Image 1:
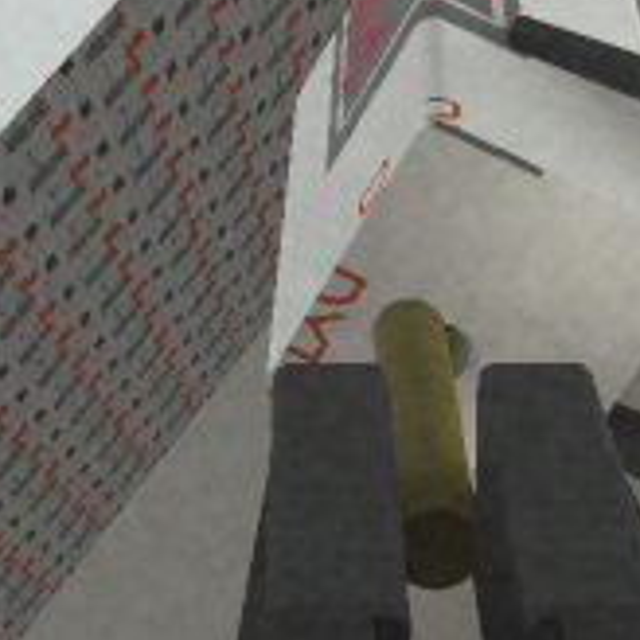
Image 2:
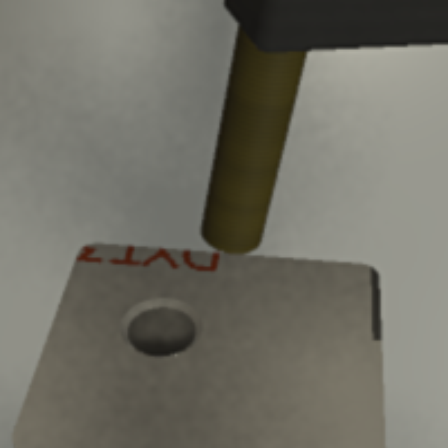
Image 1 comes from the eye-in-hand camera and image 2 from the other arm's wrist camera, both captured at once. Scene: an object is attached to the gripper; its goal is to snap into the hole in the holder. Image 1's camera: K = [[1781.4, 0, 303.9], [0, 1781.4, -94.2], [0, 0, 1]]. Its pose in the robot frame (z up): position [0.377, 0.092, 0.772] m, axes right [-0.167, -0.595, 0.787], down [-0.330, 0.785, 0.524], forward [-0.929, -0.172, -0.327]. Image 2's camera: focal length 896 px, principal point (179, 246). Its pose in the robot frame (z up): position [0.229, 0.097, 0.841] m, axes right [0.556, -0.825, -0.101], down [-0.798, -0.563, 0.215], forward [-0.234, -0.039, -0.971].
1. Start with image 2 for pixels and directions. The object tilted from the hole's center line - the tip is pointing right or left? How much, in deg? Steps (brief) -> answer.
Tip at (231, 234)
20 mm back along its center line: (266, 68)
If it were straight, that would be at (234, 66)
The difference has a component of 32.8 px right
At about 10.78 px/mm, that's 32.8 / 10.78 = 3.0 mm
Its back end leans asin(3.0 / 20) = 9° that way, so its tip points left
So: Left, 9 degrees

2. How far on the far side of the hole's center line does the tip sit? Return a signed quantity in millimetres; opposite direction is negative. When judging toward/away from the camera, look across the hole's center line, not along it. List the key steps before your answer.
Image 2: tip at (231, 234), hole at (161, 326)
Image 1: tip at (409, 331), hole at (432, 358)
Let g be the gap along the axis, d the offset away from image 2's camera, and s the offset to the right in image 2
s ≈ 7.7 mm
In image 2 it looks 9.5 mm out along the axis: 0.71 g + 0.7 d - 0.04 s = 9.5
In image 1 it looks -2.0 mm across the axis (right is positive): -0.93 d + 0.37 s = -2.0
Solving: g = 8.7 mm, d = 5.2 mm
So: +5.2
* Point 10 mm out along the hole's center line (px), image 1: (434, 423)
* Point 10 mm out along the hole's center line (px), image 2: (157, 256)
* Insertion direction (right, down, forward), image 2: [0.02, 0.77, 0.64]
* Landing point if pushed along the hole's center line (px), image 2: (230, 292)
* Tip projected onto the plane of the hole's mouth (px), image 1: (408, 279)
